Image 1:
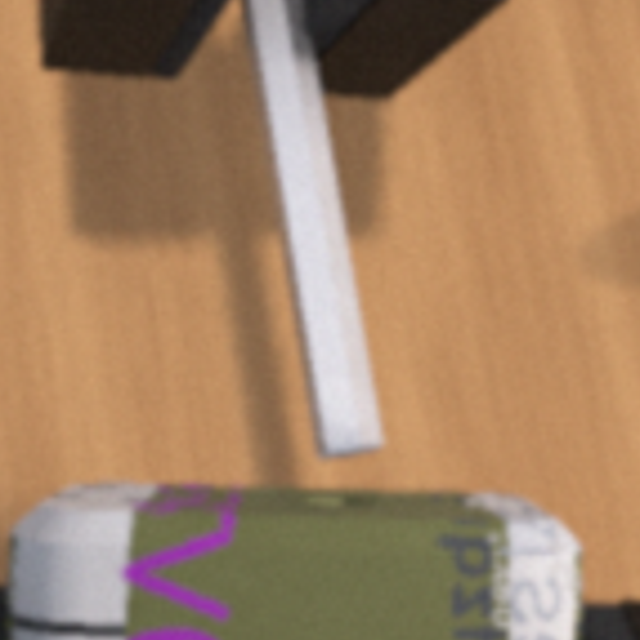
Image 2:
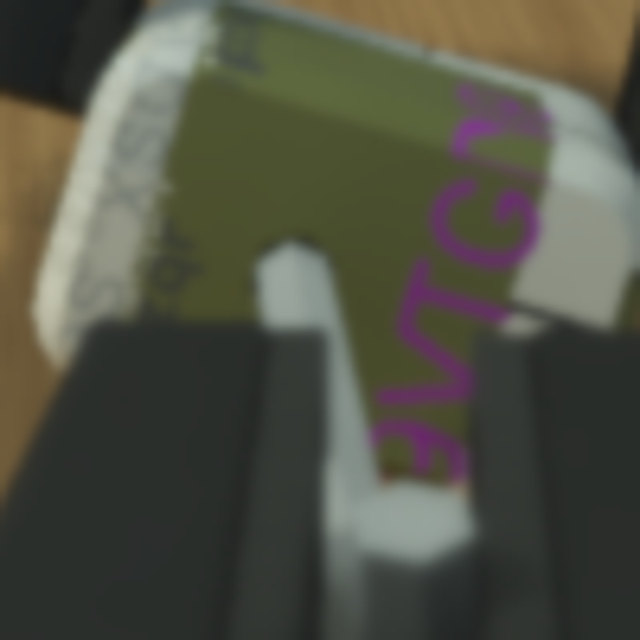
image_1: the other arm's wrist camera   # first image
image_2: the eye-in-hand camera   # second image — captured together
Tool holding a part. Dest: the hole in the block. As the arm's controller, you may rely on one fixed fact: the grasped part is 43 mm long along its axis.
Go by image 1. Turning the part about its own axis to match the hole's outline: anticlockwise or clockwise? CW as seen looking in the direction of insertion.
clockwise
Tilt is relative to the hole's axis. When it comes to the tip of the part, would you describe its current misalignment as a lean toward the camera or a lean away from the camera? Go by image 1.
Toward
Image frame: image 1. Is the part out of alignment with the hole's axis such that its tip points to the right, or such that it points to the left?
right
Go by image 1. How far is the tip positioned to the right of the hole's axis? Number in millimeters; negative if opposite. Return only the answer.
0.4
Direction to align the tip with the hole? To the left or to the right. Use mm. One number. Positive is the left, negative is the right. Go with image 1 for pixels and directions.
0.4
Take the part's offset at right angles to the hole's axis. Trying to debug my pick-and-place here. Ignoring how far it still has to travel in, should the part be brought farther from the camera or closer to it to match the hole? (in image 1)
Farther
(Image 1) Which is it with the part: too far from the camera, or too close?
Too close to the camera, 1.0 mm.
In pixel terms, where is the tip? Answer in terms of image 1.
(350, 454)
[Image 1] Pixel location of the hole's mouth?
(342, 501)
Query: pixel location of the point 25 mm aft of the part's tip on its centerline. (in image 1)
(279, 45)
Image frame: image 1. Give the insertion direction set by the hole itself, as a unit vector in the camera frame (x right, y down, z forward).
[-0.03, 0.99, -0.10]
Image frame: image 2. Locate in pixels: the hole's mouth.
(294, 278)
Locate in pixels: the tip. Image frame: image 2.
(291, 275)
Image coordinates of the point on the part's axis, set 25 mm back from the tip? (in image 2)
(356, 590)
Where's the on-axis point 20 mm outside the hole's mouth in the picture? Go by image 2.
(273, 430)
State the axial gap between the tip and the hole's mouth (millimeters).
2.7 mm
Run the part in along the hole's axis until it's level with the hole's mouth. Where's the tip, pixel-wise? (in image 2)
(294, 258)
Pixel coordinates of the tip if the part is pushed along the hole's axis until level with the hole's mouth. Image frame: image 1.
(349, 503)
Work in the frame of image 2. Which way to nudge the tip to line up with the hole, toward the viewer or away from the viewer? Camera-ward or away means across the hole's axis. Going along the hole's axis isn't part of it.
away
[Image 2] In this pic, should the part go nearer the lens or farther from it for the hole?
Farther
